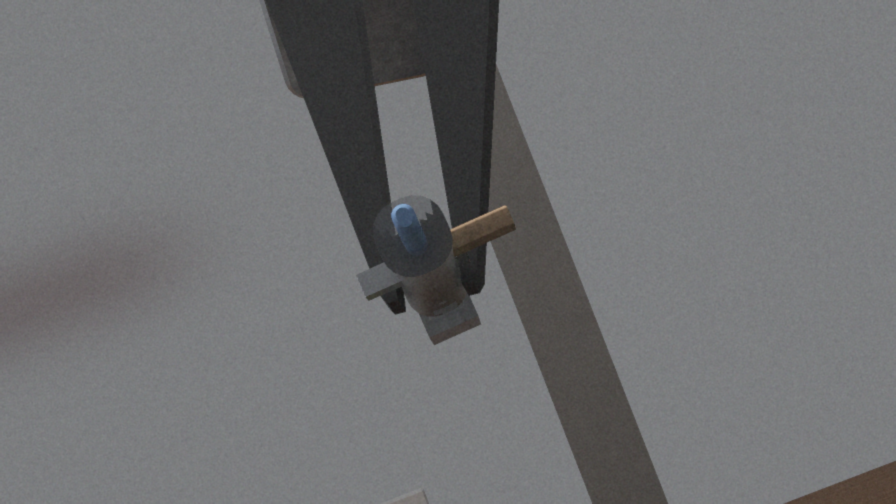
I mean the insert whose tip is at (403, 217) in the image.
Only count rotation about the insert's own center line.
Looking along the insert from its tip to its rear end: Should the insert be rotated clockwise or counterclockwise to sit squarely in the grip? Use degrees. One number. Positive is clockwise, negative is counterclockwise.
11
